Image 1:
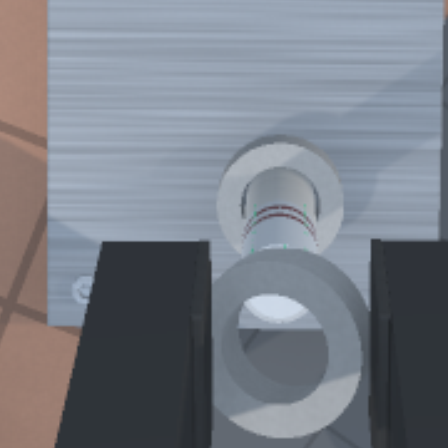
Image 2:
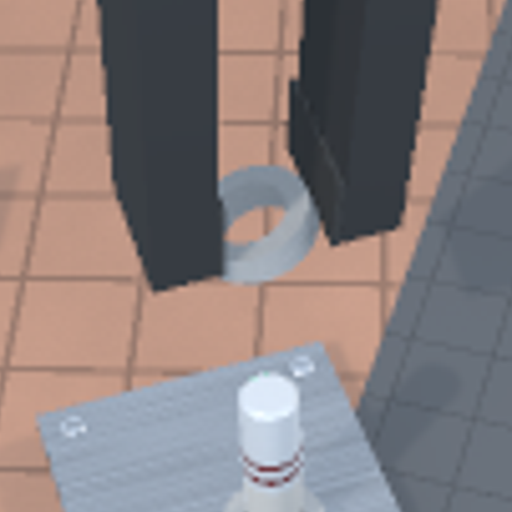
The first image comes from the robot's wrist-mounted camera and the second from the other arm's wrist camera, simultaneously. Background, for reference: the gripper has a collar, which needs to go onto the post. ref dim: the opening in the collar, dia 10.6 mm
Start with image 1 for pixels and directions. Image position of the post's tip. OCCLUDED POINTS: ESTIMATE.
(278, 286)

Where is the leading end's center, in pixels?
(289, 332)

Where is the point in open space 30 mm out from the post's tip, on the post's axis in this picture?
(277, 386)

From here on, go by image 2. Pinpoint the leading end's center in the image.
(260, 236)

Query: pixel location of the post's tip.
(268, 393)

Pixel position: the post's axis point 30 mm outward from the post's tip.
(262, 253)

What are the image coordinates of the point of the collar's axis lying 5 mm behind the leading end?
(249, 213)

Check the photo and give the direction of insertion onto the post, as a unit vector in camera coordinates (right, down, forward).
[0.04, 0.65, 0.76]

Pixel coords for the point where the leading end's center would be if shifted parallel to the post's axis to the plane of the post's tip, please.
(266, 368)

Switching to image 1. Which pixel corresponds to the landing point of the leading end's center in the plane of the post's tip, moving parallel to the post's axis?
(289, 245)

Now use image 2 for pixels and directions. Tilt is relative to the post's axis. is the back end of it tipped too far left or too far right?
left

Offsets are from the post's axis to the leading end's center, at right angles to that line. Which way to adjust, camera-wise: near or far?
Near.

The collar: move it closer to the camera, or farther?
Closer
